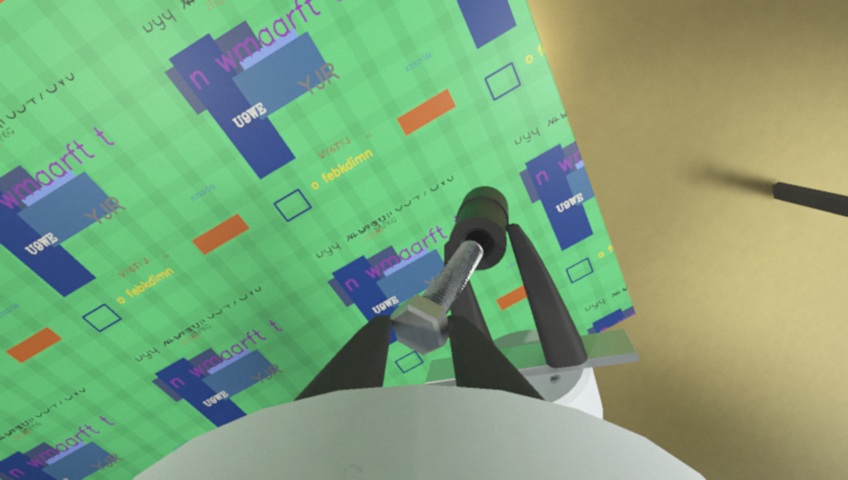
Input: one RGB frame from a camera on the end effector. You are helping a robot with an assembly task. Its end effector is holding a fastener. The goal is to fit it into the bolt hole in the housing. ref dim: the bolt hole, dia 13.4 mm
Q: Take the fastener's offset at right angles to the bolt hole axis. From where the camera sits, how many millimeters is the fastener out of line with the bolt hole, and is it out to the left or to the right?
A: 2 mm, to the left
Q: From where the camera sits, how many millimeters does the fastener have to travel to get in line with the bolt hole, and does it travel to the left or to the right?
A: 2 mm, to the right
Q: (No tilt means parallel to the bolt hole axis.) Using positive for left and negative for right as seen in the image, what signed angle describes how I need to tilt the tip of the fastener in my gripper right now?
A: 11°
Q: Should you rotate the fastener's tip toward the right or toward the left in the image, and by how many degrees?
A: Toward the left, 11°
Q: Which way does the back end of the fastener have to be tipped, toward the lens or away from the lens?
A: Toward the lens
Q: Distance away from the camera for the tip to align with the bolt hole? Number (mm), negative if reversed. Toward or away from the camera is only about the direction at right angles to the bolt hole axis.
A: 0
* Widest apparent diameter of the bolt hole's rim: 26 px
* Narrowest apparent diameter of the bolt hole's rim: 24 px
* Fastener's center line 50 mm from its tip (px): [430, 310]
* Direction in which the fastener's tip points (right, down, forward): [0.42, -0.42, 0.80]
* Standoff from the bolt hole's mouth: 9 mm
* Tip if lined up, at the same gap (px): [475, 251]
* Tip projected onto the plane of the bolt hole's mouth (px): [473, 244]
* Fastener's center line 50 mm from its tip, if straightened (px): [459, 300]
